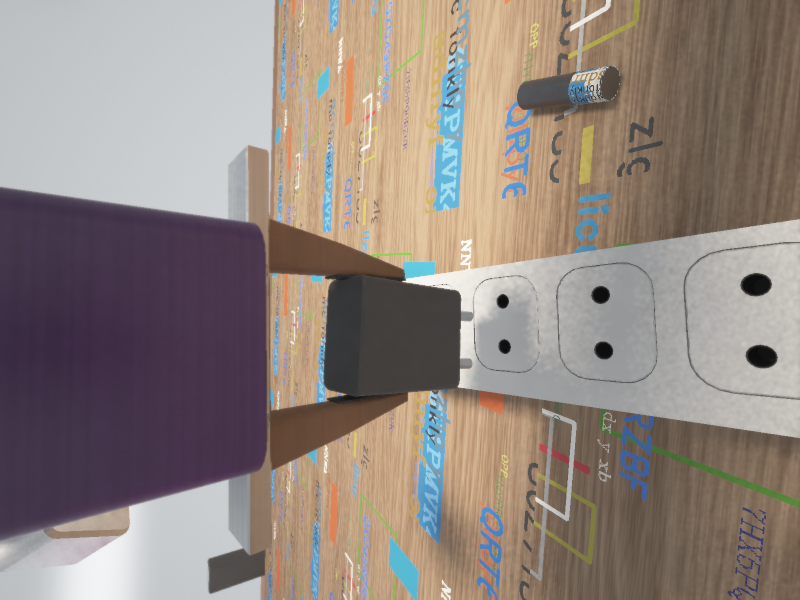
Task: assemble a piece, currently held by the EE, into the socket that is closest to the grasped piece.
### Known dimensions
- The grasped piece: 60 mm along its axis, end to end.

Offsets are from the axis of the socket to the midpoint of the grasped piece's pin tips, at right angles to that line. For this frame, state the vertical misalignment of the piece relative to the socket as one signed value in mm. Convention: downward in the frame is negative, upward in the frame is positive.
-5.7 mm
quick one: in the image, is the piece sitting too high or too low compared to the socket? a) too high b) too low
b
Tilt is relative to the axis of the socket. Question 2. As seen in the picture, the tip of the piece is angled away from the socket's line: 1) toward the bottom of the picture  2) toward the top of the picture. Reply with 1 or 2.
1
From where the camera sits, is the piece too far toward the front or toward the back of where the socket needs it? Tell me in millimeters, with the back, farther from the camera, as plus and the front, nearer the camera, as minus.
+6.6 mm
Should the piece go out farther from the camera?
No
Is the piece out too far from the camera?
Yes
